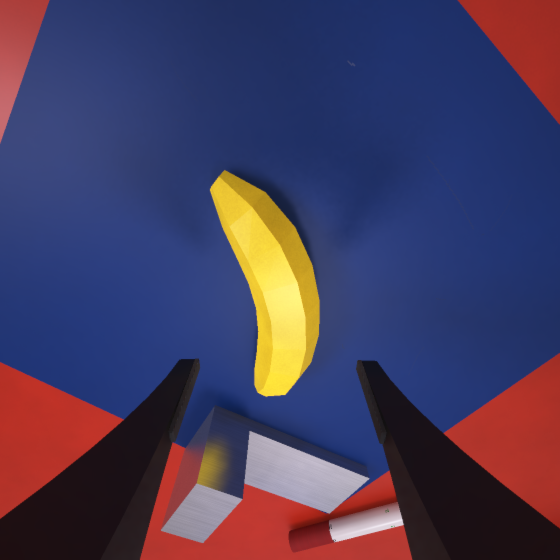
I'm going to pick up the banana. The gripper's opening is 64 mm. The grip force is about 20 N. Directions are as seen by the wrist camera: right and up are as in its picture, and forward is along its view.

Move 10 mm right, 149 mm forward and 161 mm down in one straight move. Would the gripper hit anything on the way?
Yes

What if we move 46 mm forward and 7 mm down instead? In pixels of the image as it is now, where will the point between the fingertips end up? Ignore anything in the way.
(278, 354)

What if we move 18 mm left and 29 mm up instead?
(233, 291)
